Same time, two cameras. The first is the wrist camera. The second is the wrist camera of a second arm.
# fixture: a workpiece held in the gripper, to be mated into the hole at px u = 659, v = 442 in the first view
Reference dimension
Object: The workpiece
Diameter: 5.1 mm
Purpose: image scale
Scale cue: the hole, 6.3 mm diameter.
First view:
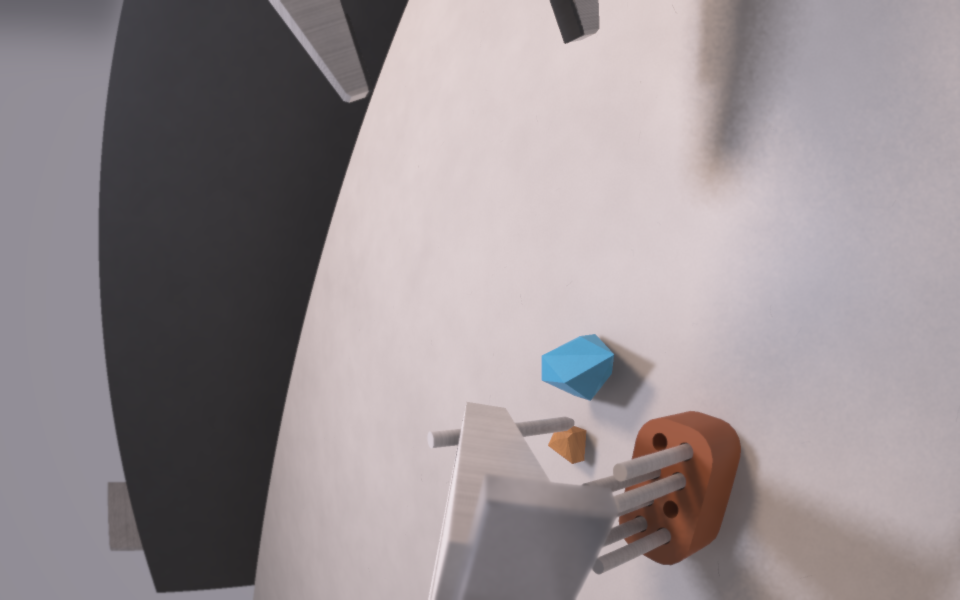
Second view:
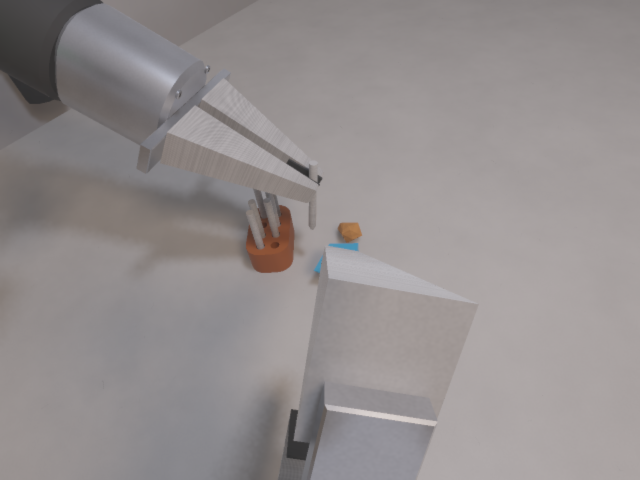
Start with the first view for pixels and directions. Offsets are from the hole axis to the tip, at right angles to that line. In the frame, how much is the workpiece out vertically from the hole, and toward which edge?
12.8 mm, toward the top edge

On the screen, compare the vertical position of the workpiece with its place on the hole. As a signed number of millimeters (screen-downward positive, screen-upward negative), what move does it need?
+12.8 mm

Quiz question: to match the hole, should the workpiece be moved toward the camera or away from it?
Toward it

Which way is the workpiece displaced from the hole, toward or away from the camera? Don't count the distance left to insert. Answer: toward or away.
away

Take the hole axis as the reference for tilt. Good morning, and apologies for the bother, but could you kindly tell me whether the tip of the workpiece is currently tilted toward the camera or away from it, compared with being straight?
Toward

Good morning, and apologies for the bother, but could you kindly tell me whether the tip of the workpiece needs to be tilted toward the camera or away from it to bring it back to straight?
Away
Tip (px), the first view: (572, 422)
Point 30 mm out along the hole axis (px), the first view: (601, 457)
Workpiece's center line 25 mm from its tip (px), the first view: (511, 430)
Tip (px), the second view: (312, 228)
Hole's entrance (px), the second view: (274, 245)
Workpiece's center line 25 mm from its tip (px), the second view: (312, 200)
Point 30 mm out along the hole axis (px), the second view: (266, 215)
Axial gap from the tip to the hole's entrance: 13.9 mm
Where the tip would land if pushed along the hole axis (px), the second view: (314, 241)
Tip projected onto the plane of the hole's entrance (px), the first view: (598, 418)
